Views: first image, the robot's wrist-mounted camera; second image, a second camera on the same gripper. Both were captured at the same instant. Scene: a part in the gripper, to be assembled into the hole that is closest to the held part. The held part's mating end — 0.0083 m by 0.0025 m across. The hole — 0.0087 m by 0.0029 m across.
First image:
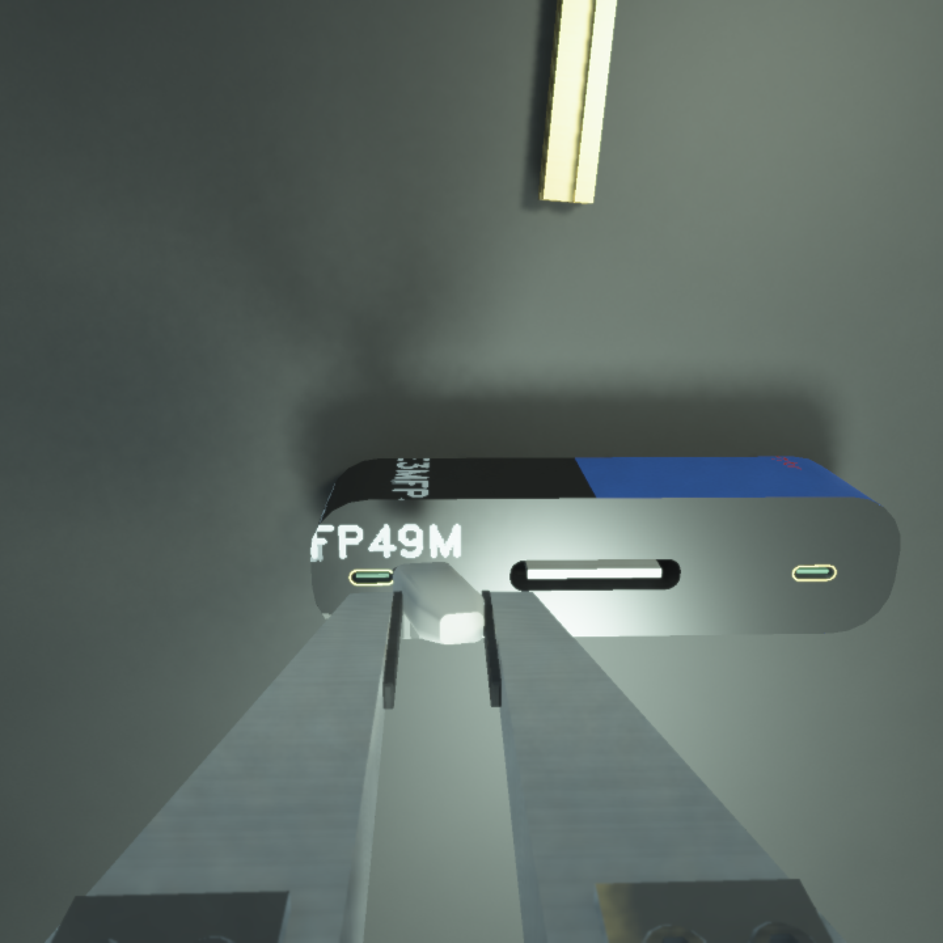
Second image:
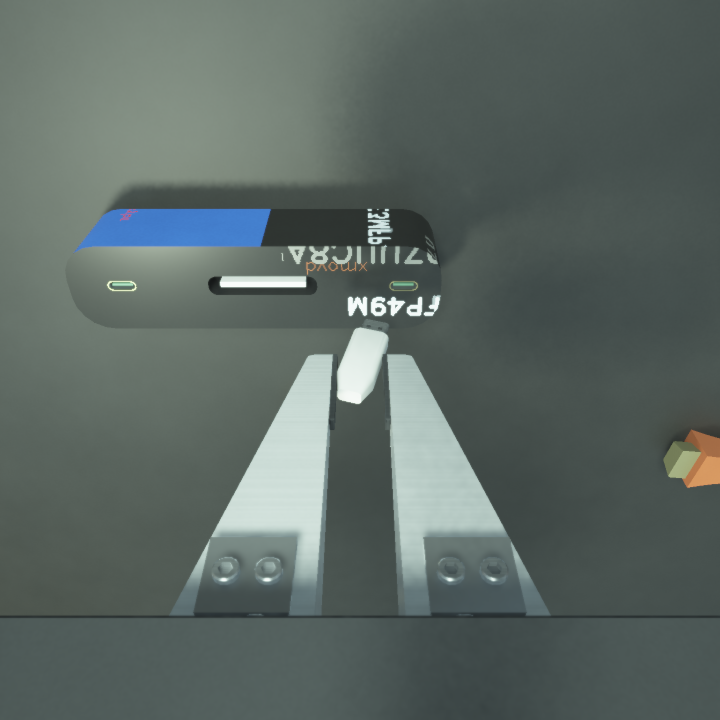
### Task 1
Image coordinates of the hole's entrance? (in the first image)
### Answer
[372, 577]
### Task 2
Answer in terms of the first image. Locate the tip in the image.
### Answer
[413, 571]
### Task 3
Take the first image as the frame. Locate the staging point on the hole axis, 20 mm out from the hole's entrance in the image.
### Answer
[363, 624]
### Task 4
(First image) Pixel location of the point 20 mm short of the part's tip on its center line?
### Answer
[441, 604]
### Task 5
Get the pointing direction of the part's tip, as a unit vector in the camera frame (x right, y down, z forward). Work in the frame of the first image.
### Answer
[-0.30, -0.15, 0.94]
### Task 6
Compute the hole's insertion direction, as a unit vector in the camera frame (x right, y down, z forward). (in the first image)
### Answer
[-0.04, -0.30, 0.95]
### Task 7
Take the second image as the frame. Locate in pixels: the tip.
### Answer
[376, 323]
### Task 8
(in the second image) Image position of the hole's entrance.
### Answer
[403, 285]
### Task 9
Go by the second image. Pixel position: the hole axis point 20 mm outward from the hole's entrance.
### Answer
[407, 319]
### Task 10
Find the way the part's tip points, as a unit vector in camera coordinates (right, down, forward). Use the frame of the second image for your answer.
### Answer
[0.26, -0.69, 0.68]
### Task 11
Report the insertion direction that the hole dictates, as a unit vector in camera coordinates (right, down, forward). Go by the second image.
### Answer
[0.00, -0.60, 0.80]
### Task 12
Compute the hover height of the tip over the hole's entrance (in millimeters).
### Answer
12.0
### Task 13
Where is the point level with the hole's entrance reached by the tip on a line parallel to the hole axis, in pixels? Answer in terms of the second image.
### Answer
[376, 303]
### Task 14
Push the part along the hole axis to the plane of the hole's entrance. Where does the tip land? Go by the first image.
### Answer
[415, 546]
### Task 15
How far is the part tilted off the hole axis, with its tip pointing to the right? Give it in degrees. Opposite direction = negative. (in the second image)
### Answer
16
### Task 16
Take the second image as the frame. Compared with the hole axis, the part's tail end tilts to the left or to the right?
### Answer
Left
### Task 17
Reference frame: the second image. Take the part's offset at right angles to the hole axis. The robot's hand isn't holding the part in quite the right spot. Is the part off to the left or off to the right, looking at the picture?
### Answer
It's off to the left.
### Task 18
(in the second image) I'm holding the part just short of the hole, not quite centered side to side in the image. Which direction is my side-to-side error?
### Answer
Leftward.
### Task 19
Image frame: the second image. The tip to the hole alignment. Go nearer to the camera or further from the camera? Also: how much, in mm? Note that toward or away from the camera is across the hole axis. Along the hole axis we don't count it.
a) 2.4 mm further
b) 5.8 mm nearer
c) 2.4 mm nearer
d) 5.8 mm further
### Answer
b
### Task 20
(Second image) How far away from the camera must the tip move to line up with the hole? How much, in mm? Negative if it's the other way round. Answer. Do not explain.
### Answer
-5.8
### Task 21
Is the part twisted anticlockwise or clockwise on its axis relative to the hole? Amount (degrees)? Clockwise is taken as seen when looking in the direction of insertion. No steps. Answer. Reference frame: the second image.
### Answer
2° clockwise
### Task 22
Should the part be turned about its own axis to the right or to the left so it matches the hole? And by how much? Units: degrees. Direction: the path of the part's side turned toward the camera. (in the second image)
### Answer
2° left
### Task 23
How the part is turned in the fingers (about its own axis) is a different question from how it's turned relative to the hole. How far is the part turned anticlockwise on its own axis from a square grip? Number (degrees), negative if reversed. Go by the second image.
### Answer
-1
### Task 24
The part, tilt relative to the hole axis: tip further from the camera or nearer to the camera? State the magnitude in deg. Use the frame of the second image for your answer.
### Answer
7° nearer
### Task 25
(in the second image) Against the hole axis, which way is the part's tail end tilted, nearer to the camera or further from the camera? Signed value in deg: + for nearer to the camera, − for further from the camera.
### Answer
-7
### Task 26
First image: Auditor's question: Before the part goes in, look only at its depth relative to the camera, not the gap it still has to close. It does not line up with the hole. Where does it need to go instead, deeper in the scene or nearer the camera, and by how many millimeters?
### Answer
Deeper in the scene, 7.9 mm
